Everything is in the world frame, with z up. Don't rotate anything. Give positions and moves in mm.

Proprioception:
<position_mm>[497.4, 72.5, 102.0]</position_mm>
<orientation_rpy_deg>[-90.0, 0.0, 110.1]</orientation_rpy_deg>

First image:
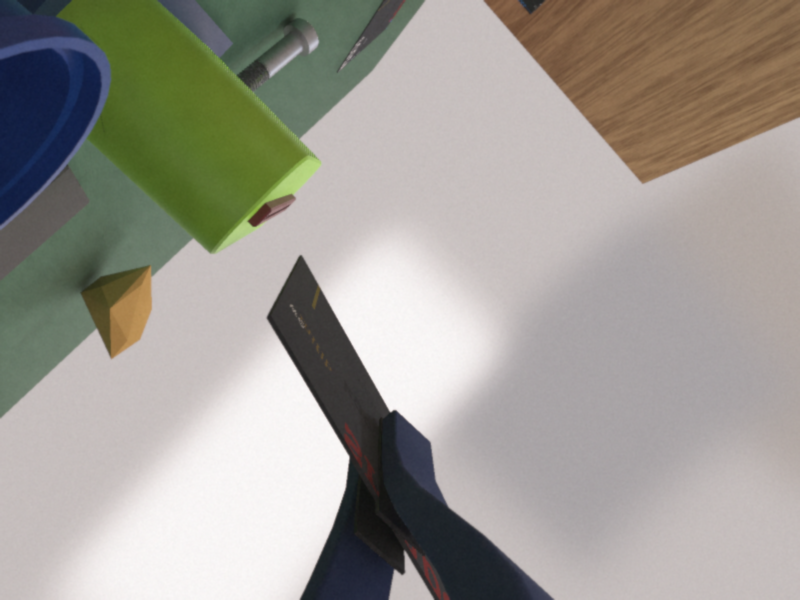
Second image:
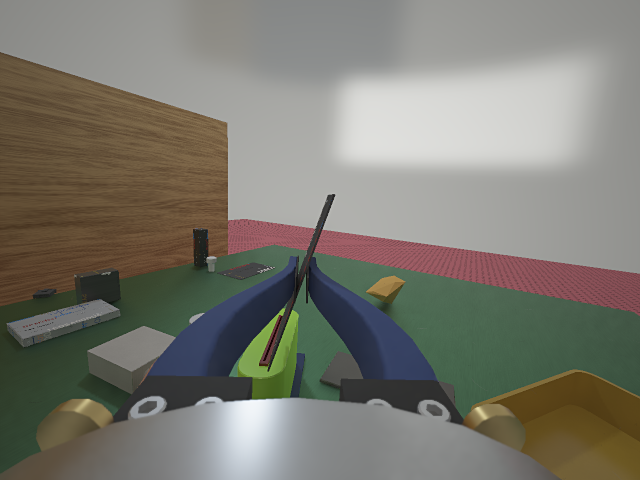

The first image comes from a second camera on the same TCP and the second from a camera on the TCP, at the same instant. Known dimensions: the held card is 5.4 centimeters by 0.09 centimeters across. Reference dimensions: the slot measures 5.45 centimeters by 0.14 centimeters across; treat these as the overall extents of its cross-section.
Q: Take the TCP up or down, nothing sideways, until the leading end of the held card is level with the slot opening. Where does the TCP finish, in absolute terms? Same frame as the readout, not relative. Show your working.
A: Now at [497.4, 72.5, 102.0]
Move by [0.0, 0.0, -11.2]
x: 497.4 + 0.0 = 497.4
y: 72.5 + 0.0 = 72.5
z: 102.0 - 11.2 = 90.8
Final answer: [497.4, 72.5, 90.8]

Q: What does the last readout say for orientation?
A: [-90.0, 0.0, 110.1]
